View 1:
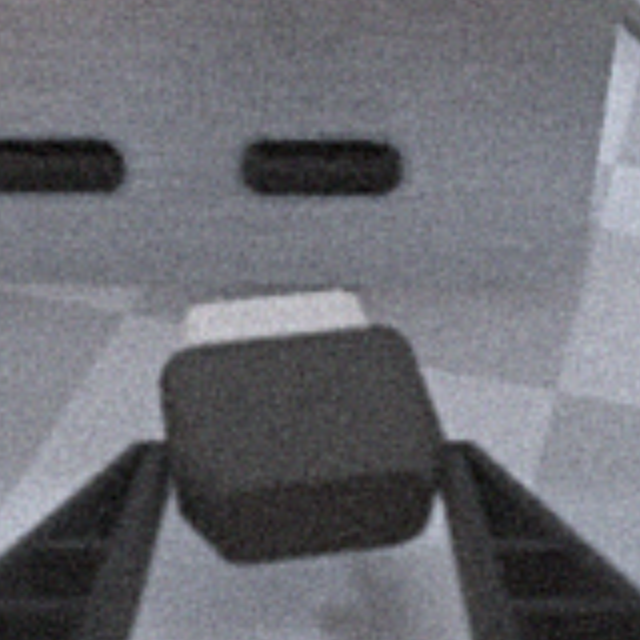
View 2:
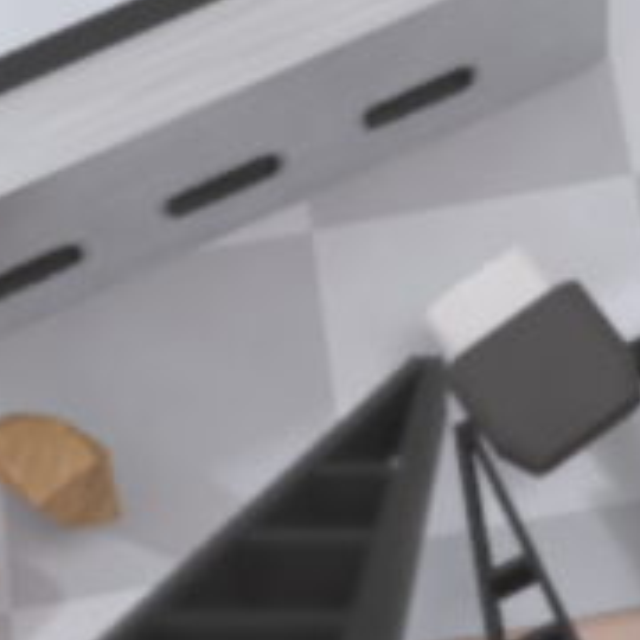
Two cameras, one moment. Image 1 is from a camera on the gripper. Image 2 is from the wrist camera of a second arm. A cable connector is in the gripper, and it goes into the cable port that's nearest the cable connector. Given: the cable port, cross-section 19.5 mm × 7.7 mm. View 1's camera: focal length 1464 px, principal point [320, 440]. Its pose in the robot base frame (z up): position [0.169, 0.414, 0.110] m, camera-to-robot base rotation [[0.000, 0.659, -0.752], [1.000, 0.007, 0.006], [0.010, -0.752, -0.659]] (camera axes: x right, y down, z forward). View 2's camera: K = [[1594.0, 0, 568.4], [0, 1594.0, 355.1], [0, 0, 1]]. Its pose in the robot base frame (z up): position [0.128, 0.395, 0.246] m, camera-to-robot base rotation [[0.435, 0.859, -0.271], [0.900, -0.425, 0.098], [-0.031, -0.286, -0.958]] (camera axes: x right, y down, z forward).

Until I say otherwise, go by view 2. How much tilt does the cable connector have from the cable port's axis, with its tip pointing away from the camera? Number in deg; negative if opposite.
0
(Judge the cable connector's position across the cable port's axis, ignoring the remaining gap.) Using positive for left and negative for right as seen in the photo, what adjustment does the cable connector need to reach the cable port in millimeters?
-5.2 mm
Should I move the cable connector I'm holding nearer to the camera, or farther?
I should move it farther.
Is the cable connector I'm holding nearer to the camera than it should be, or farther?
It's nearer than it should be.
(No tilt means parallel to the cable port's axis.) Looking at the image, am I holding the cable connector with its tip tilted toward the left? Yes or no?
Yes
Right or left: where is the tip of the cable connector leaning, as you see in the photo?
left
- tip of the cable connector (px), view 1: [271, 324]
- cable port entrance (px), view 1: [321, 168]
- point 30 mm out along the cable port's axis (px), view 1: [322, 317]
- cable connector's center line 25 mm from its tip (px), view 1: [314, 483]
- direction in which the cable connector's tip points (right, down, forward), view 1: [-0.18, -0.64, 0.75]
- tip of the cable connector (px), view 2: [474, 283]
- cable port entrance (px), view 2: [418, 97]
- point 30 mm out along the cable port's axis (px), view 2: [499, 258]
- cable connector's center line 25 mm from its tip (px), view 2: [571, 411]
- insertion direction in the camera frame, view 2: [-0.43, -0.86, 0.27]
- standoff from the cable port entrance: 32.2 mm
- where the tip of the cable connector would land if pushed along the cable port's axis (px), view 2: [387, 109]
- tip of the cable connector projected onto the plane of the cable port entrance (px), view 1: [278, 163]
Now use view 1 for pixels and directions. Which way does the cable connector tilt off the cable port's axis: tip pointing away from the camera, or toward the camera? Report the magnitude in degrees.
away, 1°
